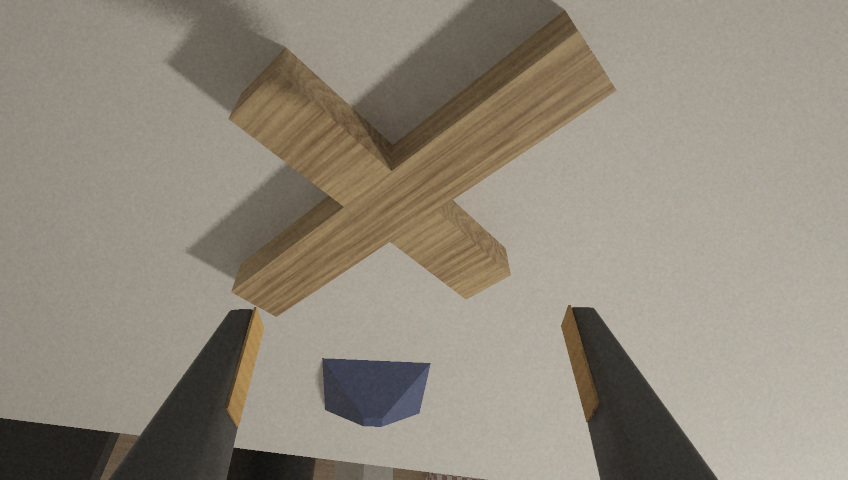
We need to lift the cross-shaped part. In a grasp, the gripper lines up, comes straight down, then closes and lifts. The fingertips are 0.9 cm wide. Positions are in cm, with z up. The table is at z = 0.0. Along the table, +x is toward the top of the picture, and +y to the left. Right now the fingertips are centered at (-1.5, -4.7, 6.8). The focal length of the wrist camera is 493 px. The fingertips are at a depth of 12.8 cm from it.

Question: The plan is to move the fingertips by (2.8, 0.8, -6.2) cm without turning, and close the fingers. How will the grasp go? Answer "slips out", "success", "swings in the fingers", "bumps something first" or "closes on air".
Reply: bumps something first

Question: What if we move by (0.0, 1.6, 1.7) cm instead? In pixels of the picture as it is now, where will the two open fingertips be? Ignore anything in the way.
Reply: (177, 376) and (513, 372)

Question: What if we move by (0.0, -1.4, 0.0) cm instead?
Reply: (313, 316) and (616, 314)

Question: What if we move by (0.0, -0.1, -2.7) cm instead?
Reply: (284, 243) and (547, 242)

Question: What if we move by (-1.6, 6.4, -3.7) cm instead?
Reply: (102, 259) and (341, 258)

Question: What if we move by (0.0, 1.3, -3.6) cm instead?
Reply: (243, 224) and (497, 224)

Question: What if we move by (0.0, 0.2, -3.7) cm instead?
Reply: (279, 221) and (531, 221)

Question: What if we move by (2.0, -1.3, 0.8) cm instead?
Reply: (292, 290) and (648, 288)

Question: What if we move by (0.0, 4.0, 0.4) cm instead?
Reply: (98, 334) and (413, 332)
